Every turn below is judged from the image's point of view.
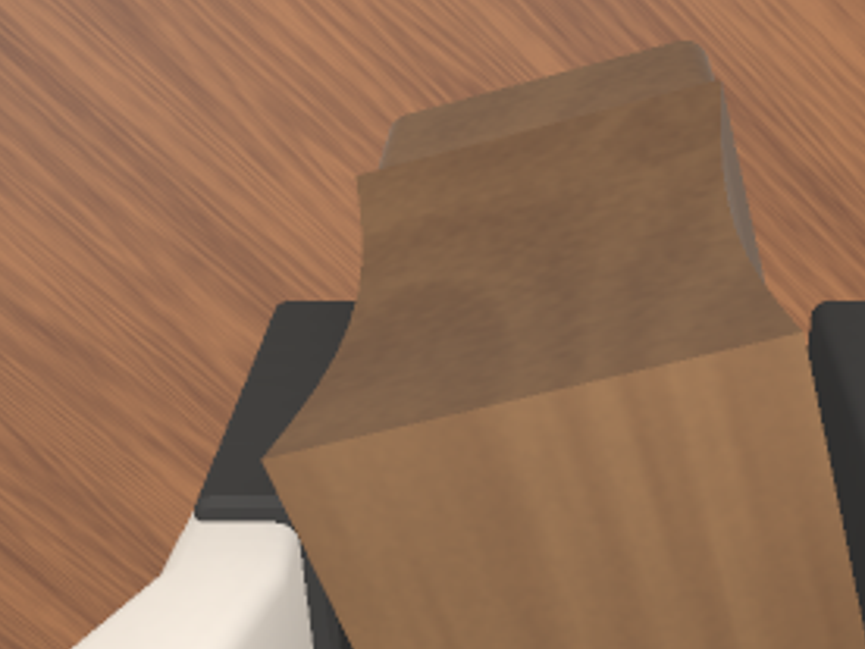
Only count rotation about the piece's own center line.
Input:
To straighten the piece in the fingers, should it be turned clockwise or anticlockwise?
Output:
clockwise
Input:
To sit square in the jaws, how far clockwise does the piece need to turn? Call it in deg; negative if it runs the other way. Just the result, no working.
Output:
15
